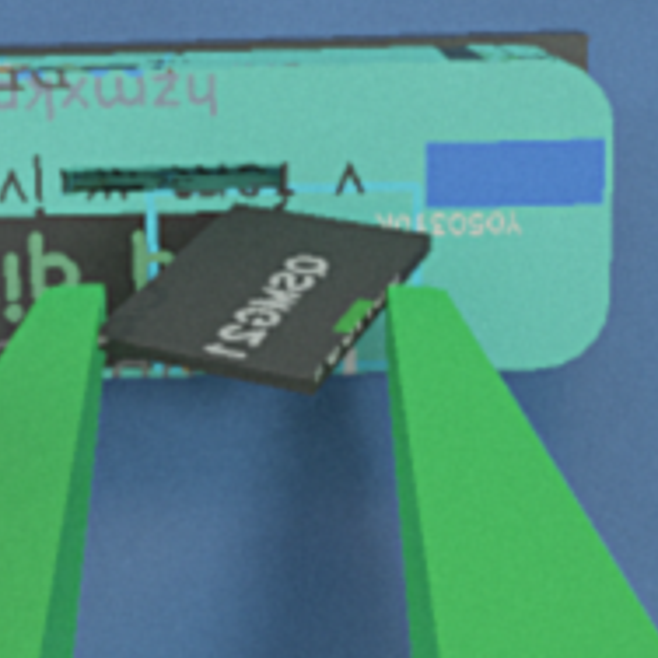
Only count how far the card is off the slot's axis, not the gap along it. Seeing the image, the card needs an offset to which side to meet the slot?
The left

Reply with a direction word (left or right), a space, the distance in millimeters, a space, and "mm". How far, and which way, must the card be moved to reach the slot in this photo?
left 18 mm

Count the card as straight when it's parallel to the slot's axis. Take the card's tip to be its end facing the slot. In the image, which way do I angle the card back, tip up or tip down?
Tip down

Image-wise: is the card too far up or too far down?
Too far down

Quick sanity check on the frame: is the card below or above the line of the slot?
Below

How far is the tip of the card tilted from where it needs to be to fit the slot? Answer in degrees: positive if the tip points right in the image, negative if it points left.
+25°

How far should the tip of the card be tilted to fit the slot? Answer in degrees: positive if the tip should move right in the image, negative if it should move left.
-25°

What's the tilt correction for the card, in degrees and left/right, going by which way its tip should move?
25° left

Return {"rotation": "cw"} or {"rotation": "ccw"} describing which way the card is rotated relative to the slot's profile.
{"rotation": "cw"}
